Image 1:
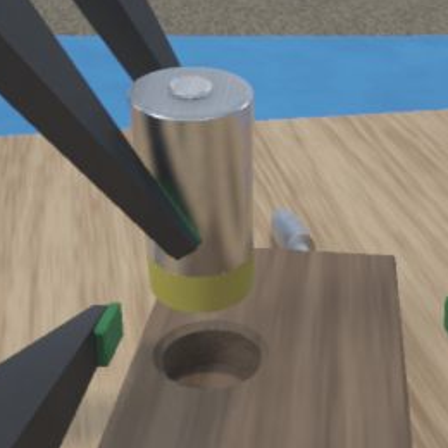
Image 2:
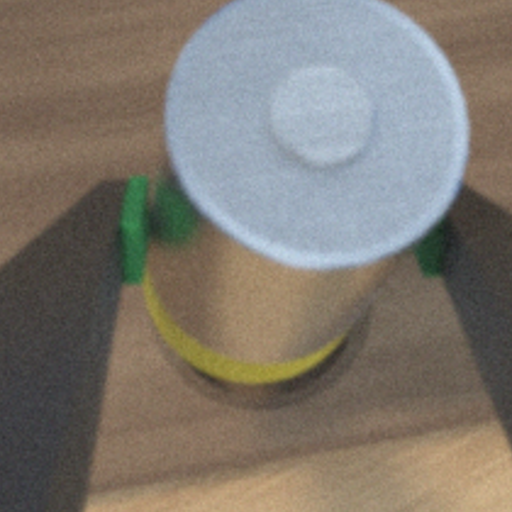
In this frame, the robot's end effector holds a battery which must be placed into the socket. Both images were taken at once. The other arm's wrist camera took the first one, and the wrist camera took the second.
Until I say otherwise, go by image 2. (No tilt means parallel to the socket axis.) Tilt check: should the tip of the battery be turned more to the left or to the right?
right
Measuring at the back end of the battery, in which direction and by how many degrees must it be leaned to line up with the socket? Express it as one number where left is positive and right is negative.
+6.0°
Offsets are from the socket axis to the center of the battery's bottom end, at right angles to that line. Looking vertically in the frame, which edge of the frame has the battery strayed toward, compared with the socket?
The bottom edge
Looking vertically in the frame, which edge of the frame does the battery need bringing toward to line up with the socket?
The top edge
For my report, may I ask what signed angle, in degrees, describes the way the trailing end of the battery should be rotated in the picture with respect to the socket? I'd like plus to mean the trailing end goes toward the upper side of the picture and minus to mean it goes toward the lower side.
-1.9°
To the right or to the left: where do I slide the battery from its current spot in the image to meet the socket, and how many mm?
To the right, 1.5 mm
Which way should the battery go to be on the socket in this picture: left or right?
right
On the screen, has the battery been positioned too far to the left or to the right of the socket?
It has been positioned too far to the left.
